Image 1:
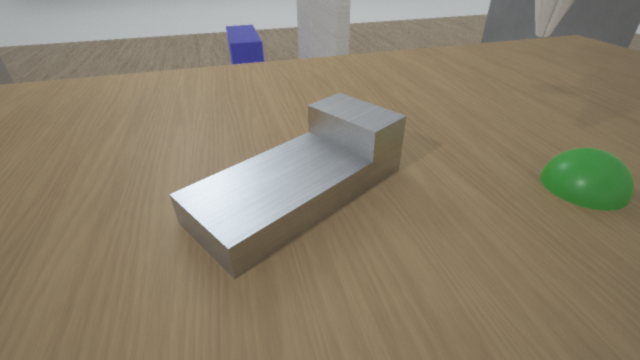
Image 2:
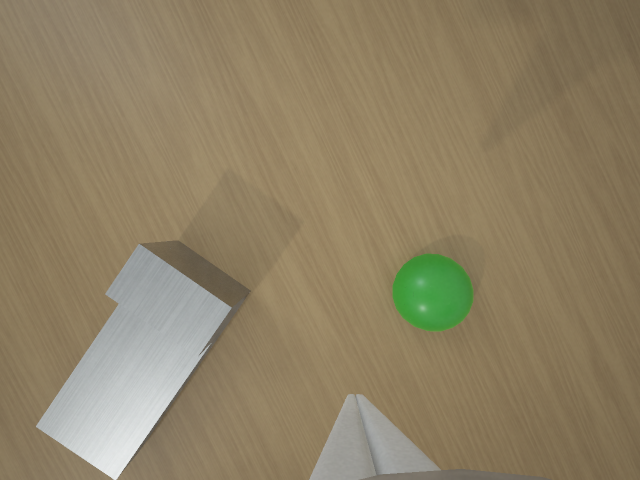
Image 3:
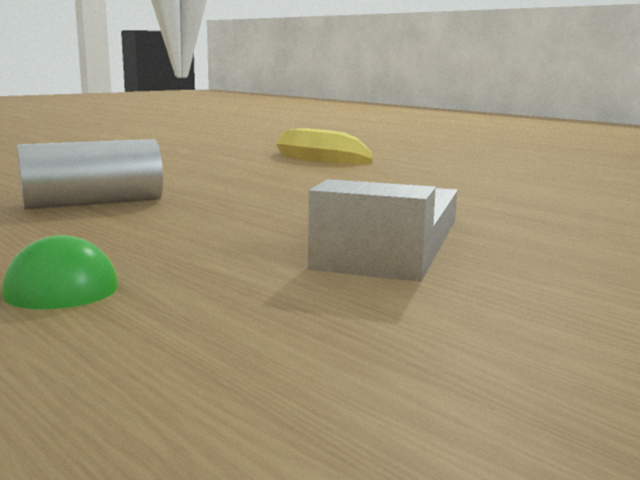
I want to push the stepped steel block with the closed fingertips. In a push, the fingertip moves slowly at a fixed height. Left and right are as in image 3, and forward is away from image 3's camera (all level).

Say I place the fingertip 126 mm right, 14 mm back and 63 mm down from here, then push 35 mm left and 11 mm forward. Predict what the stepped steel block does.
It slides, and turns clockwise by about 15° (seen from above).
